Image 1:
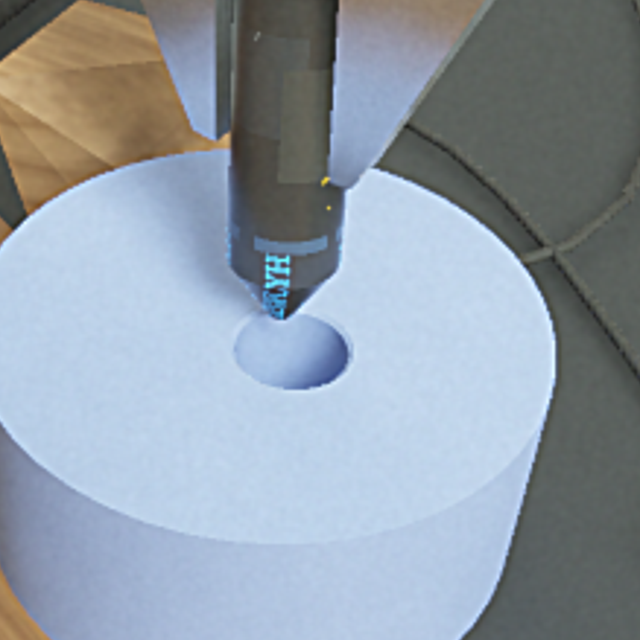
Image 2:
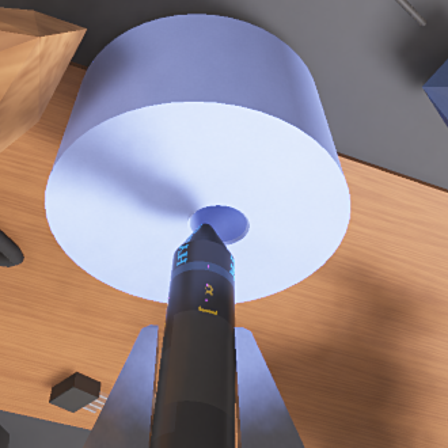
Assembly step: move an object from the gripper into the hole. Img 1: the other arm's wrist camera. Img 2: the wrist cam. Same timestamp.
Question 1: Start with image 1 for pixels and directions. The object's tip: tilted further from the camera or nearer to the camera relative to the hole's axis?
Nearer
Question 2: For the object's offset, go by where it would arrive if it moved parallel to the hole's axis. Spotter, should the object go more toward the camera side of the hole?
Yes
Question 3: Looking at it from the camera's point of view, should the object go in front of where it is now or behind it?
front
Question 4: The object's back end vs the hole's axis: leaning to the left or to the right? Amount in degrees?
1.4° left
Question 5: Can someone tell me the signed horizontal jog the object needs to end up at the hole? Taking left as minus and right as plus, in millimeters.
+2 mm
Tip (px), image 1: (280, 312)
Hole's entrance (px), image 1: (291, 346)
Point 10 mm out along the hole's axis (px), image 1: (297, 288)
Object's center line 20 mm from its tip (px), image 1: (287, 182)
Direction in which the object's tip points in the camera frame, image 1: [-0.02, 0.82, 0.57]
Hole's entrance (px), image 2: (218, 226)
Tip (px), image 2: (205, 228)
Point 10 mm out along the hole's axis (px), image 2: (219, 264)
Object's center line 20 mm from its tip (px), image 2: (200, 311)
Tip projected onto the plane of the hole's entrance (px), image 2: (205, 219)
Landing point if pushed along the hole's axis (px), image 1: (279, 326)
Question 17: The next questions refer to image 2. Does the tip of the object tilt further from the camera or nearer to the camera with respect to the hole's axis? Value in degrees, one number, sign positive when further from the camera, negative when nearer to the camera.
4.0
